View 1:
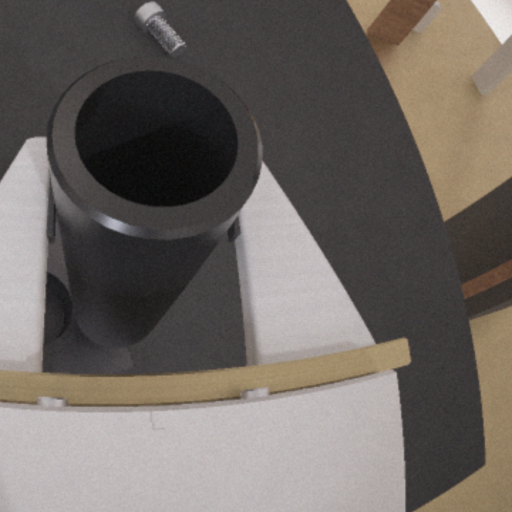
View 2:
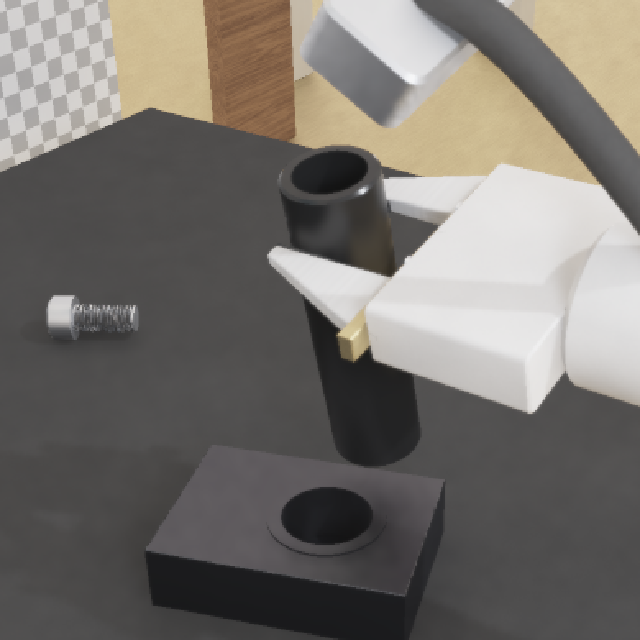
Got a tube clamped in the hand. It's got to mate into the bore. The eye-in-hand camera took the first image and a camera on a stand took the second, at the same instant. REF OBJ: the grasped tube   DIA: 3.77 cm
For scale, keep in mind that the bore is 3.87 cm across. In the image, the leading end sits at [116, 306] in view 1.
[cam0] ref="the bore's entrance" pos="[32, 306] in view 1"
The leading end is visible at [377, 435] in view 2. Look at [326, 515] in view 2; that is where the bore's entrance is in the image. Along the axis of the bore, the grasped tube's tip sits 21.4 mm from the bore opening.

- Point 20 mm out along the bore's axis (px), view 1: [36, 297]
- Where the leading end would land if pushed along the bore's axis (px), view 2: [377, 474]

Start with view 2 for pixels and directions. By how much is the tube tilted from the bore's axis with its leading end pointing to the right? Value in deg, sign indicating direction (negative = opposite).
7

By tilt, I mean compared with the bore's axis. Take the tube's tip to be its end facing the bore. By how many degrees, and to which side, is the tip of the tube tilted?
7° to the right

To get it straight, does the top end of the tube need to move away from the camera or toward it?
Away

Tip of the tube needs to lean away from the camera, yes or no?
No
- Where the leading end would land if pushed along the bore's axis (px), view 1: [105, 315]

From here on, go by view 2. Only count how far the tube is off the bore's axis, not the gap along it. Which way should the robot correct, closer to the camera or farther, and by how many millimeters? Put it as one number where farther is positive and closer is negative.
-27.6 mm
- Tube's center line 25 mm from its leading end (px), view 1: [120, 293]
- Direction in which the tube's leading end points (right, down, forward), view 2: [0.15, 0.73, 0.66]
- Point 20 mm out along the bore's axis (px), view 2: [325, 477]

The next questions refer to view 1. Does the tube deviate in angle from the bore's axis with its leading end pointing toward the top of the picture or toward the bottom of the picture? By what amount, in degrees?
Down, 1 deg
